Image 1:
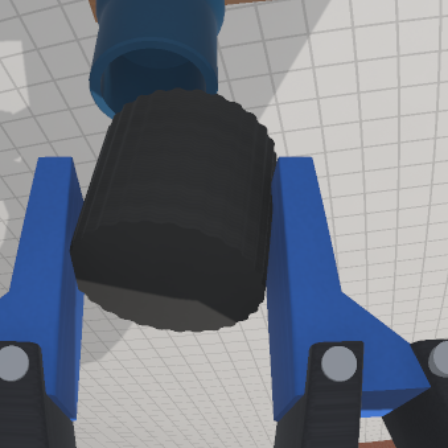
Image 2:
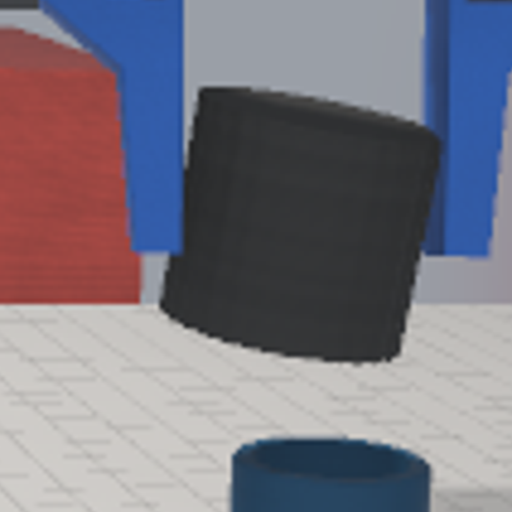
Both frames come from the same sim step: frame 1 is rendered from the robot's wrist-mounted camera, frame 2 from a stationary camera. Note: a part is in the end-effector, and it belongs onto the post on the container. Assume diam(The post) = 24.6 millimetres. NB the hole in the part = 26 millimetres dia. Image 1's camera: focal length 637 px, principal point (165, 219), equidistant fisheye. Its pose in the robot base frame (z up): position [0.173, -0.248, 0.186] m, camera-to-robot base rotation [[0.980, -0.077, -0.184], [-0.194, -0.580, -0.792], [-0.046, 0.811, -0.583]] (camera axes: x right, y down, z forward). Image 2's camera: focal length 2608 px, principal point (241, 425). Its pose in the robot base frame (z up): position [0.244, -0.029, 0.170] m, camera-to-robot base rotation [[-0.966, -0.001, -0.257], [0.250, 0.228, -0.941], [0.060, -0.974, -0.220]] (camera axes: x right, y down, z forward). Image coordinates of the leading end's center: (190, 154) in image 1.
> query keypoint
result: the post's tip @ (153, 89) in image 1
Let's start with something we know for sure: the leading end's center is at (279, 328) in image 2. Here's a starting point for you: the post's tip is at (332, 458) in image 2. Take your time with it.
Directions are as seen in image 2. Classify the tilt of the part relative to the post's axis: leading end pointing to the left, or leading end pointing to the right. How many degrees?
7° left
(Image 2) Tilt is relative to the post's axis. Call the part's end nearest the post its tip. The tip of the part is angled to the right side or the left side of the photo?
It is angled to the left side.
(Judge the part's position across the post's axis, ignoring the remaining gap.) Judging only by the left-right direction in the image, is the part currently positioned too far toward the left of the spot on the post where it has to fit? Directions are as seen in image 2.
Yes
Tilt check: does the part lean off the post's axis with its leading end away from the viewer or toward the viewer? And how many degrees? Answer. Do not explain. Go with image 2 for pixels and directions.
1° away
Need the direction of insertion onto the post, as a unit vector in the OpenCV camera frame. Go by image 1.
[0.05, -0.81, 0.58]
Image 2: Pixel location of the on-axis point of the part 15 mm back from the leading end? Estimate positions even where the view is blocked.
(303, 208)
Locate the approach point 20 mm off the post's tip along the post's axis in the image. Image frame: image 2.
(343, 298)
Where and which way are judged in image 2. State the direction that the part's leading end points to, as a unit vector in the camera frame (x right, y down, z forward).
[-0.19, 0.95, 0.24]
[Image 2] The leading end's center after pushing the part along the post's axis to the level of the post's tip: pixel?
(271, 454)
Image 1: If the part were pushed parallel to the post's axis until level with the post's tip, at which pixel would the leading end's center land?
(192, 92)
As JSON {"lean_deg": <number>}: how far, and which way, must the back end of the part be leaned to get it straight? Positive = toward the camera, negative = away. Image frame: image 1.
{"lean_deg": -2}
